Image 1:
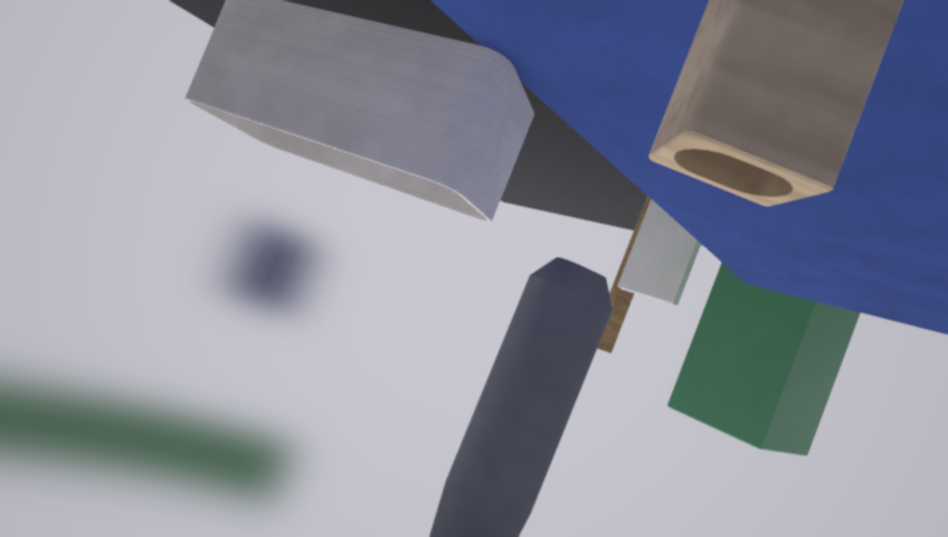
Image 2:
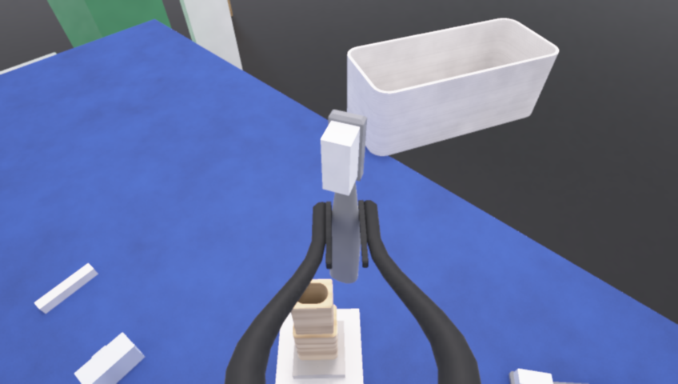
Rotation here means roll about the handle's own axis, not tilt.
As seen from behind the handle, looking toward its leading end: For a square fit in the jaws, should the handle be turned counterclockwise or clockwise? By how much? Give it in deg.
20 deg counterclockwise
